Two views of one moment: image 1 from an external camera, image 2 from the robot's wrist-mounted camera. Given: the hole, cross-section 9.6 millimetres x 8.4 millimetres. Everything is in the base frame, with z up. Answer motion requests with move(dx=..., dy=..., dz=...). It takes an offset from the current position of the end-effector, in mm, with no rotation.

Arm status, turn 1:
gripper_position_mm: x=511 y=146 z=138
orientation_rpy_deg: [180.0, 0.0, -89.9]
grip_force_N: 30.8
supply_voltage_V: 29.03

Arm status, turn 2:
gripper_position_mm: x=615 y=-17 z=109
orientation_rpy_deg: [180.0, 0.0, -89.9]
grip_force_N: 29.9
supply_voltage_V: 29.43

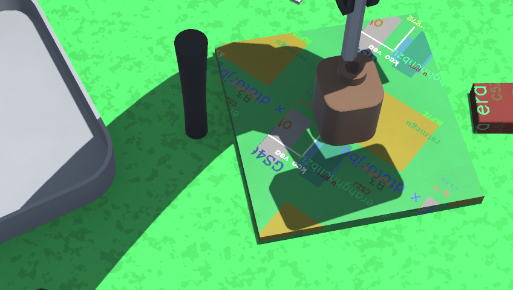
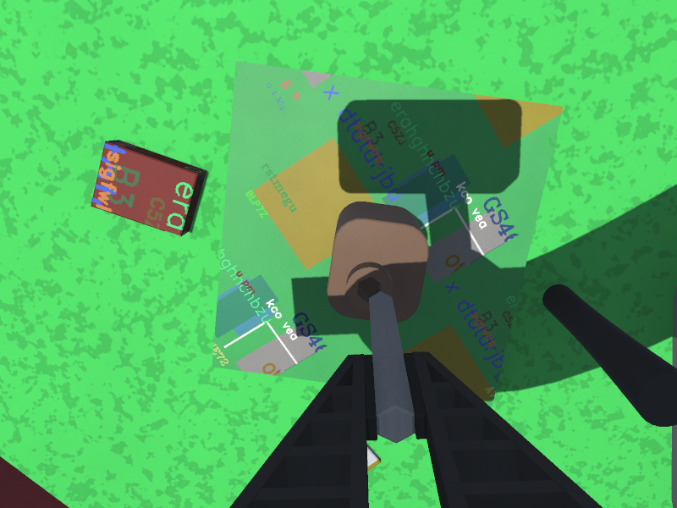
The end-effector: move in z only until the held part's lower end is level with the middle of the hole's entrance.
move(dx=0, dy=0, dz=-11)

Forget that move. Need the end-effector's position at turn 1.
x=511 y=146 z=138

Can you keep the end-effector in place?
move(dx=0, dy=0, dz=0)
